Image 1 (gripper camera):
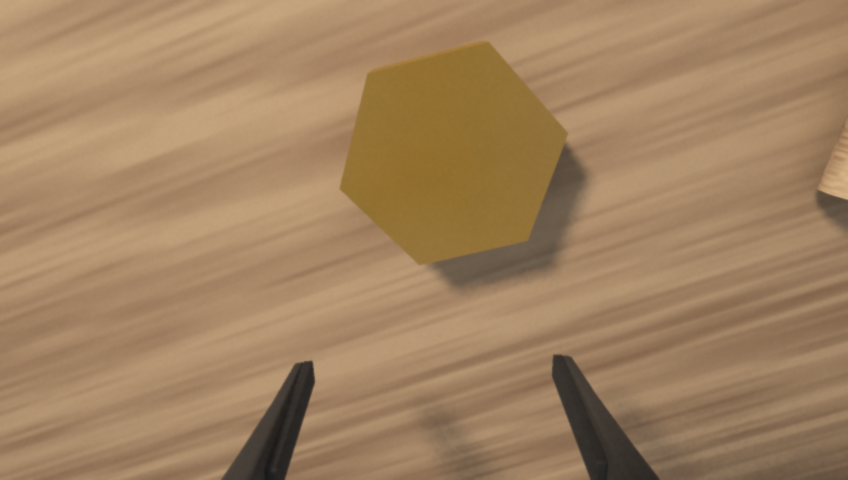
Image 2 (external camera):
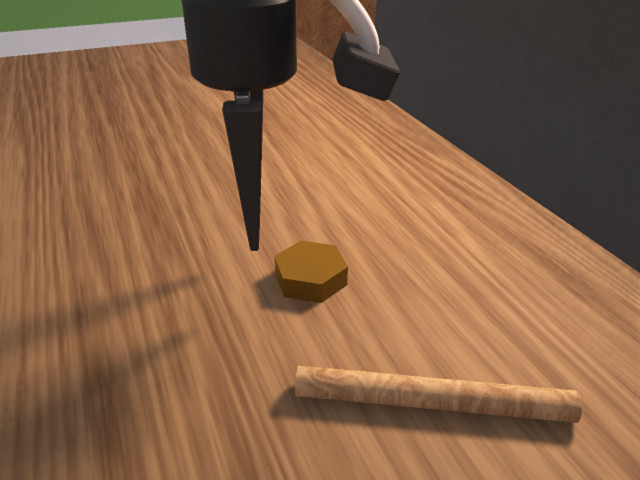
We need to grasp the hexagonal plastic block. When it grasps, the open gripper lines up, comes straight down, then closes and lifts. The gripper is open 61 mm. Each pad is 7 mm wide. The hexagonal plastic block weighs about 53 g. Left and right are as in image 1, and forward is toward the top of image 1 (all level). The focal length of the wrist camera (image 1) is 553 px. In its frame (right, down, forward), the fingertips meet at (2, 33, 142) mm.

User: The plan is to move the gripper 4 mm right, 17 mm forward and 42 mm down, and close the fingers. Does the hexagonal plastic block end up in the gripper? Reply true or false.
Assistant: false

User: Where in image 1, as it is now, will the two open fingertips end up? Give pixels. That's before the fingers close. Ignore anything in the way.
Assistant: (348, 250) and (541, 245)

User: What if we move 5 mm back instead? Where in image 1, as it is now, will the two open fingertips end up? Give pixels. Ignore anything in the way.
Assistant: (315, 385) and (550, 380)

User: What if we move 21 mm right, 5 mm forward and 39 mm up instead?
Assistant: (388, 467) and (712, 459)

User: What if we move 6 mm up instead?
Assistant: (310, 383) and (556, 377)
